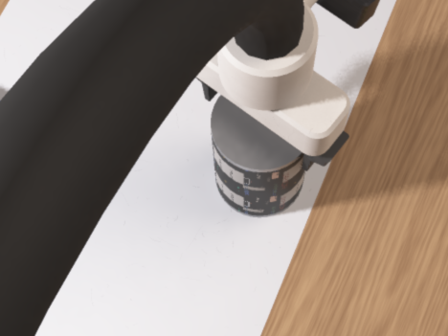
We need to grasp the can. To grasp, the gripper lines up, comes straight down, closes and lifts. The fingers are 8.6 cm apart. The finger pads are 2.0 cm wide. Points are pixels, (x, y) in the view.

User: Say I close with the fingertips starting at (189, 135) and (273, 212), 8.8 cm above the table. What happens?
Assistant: It slips out as the fingers close.
